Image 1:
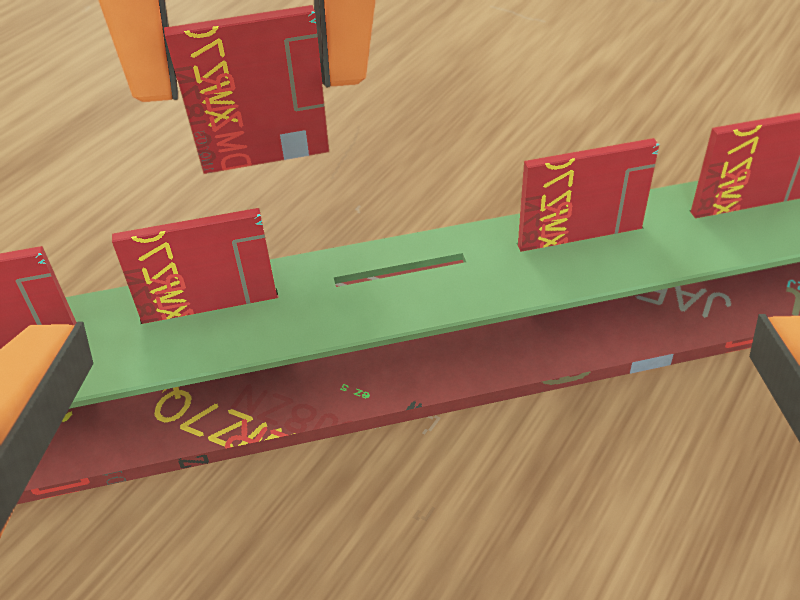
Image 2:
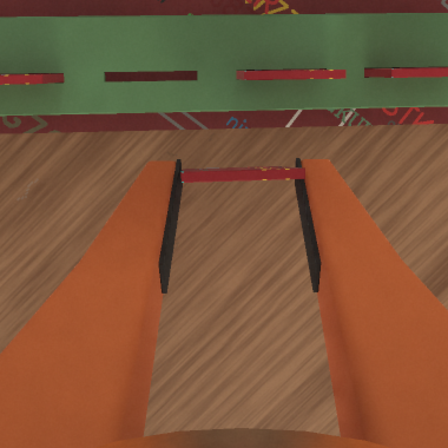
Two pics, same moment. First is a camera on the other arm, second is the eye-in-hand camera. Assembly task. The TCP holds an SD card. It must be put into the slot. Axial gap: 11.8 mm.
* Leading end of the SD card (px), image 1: (266, 159)
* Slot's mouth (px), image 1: (400, 269)
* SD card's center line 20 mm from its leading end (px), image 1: (250, 77)
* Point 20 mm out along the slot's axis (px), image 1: (395, 183)
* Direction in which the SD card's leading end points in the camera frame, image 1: [0.01, 0.57, 0.82]
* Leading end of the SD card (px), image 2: (231, 171)
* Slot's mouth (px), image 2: (151, 76)
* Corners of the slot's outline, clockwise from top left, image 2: (104, 72), (197, 70), (197, 80), (104, 82)
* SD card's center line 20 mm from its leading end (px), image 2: (238, 173)
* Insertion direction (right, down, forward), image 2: [-0.07, -0.15, 0.99]
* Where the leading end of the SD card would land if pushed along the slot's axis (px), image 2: (227, 163)
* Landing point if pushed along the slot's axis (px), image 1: (275, 208)
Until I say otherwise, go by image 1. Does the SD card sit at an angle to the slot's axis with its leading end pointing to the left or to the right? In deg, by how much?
Left, 0.5 degrees
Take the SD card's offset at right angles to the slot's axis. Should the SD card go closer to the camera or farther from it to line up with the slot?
Closer
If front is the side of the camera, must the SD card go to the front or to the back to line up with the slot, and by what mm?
To the front, 22.0 mm.
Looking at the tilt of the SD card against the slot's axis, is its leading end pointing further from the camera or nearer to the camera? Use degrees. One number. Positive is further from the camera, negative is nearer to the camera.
9.7
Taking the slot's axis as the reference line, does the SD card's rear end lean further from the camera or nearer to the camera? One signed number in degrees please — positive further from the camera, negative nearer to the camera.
-9.7
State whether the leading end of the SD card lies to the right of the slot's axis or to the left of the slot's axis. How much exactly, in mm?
Left, 22.2 mm
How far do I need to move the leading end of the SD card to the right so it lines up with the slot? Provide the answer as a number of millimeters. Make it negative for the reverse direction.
22.2
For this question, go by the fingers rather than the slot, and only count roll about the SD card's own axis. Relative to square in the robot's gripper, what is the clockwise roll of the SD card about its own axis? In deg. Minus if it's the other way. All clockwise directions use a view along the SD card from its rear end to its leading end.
-0.9
